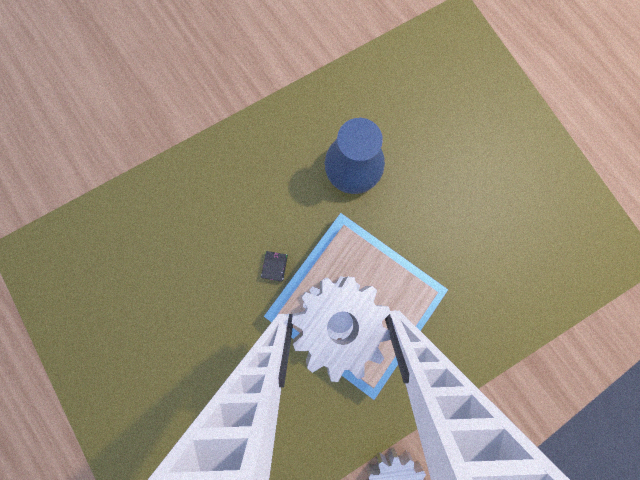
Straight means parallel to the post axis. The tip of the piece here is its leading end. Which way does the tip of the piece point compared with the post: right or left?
Left

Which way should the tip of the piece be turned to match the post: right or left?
Right

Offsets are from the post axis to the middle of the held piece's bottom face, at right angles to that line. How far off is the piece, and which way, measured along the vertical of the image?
2.2 mm toward the bottom

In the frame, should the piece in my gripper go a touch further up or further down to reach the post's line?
up
